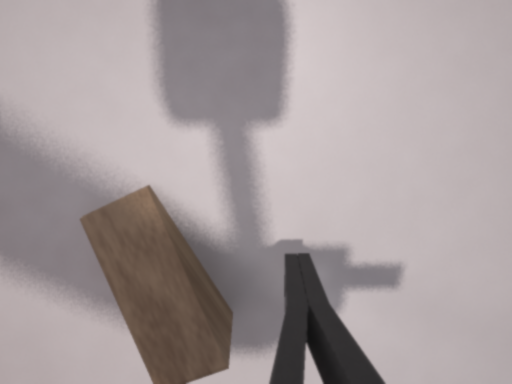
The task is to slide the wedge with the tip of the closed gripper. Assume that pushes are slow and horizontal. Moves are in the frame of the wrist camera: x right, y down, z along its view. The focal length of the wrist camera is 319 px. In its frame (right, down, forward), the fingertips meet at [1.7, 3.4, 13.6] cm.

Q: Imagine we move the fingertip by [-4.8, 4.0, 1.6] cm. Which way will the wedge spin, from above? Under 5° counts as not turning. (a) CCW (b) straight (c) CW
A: c

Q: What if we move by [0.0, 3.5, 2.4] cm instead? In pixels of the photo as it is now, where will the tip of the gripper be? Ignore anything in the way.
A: [290, 329]
